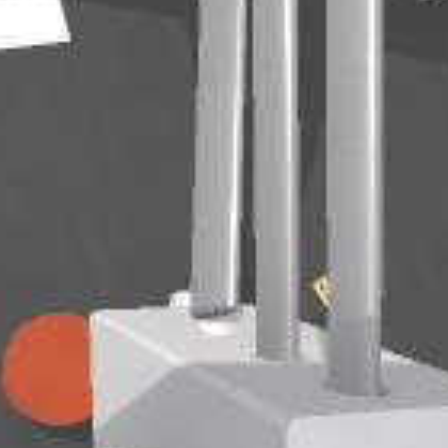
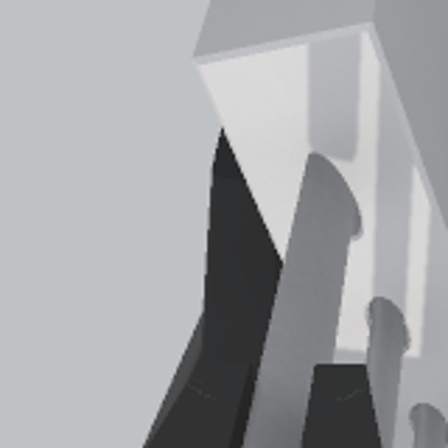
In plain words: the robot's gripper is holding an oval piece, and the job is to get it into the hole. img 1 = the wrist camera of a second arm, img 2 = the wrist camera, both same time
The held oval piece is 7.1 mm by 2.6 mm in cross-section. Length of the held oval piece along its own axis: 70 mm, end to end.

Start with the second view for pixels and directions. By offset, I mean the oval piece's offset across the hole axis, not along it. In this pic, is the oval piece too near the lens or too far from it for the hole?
Too near

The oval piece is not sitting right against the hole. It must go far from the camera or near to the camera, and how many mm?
Far from the camera, by 3.8 mm.

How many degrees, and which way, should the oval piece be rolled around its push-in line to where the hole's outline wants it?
16° clockwise.

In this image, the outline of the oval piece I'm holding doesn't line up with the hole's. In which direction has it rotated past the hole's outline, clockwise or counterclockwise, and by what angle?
Counterclockwise, 16°.

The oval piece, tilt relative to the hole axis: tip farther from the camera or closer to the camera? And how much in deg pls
17 deg farther

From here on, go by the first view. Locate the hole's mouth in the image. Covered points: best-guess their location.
(220, 329)

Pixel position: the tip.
(213, 314)

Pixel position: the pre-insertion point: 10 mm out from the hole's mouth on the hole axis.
(218, 214)

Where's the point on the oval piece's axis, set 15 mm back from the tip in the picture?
(218, 154)

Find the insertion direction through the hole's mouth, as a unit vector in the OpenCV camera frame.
[0.00, 0.99, 0.16]

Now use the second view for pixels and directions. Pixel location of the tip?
(331, 182)

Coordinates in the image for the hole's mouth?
(339, 208)

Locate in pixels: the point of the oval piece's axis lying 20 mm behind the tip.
(313, 277)

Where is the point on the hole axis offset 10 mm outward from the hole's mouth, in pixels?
(328, 281)

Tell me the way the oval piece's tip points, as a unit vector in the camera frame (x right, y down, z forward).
[0.00, -0.33, 0.95]

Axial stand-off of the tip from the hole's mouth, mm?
0.8 mm

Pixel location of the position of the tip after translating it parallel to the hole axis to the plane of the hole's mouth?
(332, 176)

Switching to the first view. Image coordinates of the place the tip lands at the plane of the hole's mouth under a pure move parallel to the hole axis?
(213, 324)

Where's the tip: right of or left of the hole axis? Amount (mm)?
0.6 mm left

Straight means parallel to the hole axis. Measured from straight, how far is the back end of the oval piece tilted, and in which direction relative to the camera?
17°, away from the camera

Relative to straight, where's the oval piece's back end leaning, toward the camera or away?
It's leaning away from the camera.
